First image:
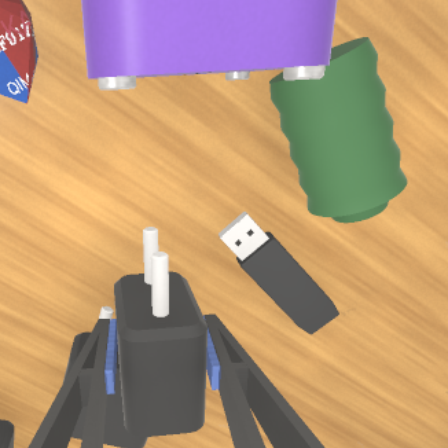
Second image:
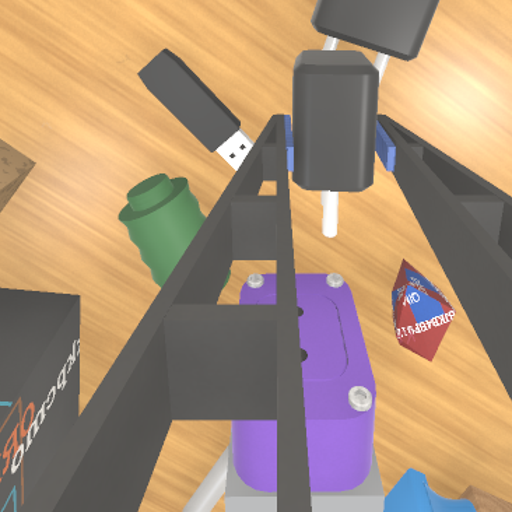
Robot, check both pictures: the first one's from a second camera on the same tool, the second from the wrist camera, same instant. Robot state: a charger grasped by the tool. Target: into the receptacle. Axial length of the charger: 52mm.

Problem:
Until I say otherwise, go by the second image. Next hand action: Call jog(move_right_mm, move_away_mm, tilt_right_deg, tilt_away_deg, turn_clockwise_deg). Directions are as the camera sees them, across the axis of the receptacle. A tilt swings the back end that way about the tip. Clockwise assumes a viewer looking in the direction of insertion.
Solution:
jog(-9.5, -4.3, 0, -1, -5)
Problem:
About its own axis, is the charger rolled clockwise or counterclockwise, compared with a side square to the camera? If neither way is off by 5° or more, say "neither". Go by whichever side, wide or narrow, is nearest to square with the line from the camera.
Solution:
neither
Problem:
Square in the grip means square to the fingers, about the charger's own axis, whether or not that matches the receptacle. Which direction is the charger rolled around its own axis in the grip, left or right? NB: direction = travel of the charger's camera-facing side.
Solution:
left
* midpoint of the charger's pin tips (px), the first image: (154, 240)
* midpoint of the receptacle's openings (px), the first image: (194, 73)
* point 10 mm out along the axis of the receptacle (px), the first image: (194, 121)
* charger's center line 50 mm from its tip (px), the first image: (158, 389)
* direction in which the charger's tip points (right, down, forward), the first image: [-0.04, -0.91, -0.41]
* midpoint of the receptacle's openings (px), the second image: (297, 331)
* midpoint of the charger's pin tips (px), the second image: (328, 218)
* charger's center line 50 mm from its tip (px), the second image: (333, 64)
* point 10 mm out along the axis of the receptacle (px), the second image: (297, 306)
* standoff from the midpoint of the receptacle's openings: 40 mm
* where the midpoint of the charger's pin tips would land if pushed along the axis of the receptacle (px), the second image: (325, 324)
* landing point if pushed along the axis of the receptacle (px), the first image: (149, 76)
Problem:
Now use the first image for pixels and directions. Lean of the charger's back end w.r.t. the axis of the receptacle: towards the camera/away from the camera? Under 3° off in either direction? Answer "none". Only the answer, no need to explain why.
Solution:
none
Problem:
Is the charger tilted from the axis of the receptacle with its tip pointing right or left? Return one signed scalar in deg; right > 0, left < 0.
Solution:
0
